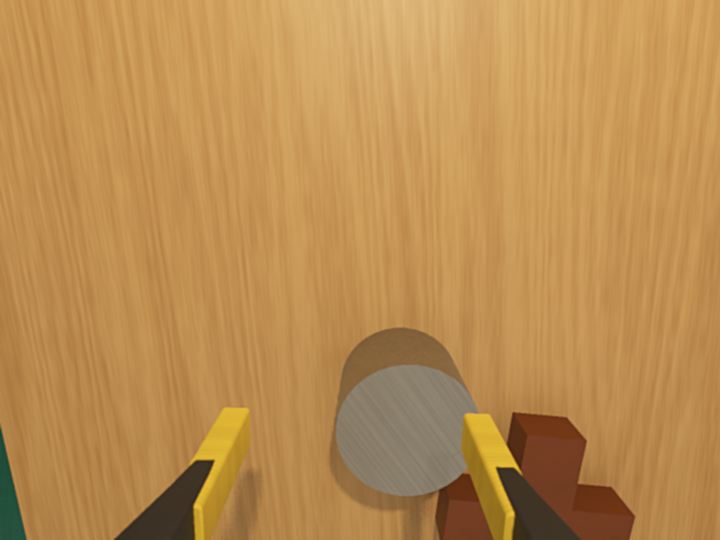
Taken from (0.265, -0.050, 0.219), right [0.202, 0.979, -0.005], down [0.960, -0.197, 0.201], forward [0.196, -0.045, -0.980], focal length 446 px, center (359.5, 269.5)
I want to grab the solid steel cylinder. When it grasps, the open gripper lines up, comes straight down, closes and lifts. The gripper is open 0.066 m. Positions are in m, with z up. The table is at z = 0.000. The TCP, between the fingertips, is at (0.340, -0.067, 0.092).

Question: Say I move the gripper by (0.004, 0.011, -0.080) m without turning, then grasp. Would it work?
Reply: No

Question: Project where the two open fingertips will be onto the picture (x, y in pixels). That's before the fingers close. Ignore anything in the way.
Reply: (314, 339) and (448, 343)

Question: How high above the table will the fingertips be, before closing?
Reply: 0.012 m
